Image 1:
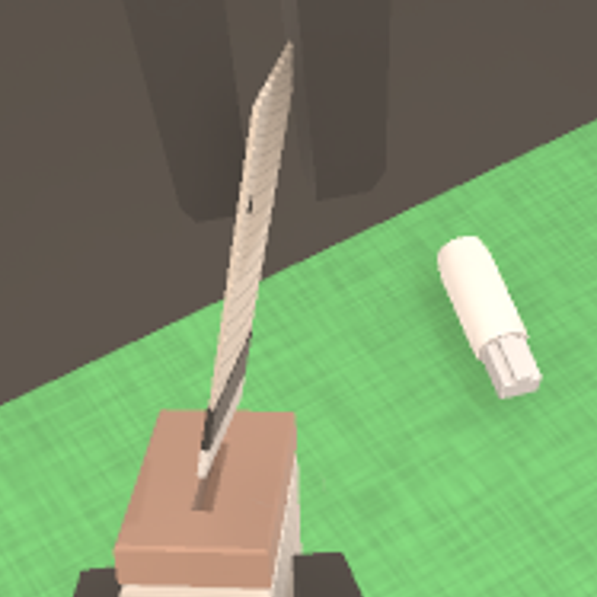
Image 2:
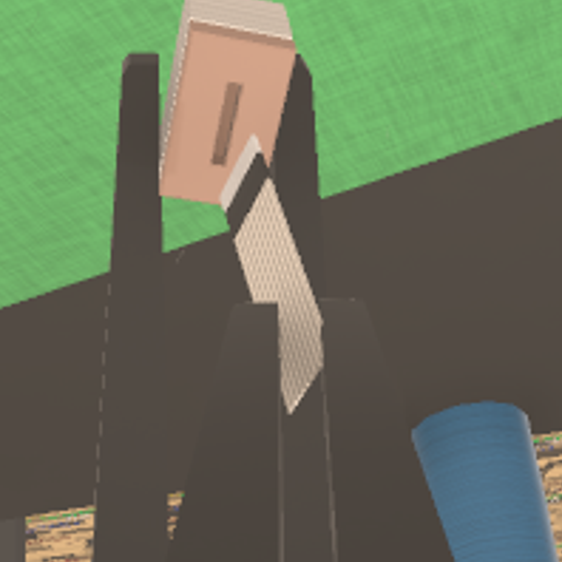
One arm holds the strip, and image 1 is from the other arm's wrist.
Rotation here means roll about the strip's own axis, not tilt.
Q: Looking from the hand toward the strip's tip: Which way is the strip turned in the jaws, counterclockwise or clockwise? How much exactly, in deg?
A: clockwise, 27°

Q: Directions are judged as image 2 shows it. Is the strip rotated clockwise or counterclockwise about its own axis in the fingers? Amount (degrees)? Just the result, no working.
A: clockwise, 27°

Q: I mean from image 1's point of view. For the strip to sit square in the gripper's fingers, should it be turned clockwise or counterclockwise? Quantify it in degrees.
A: counterclockwise, 27°
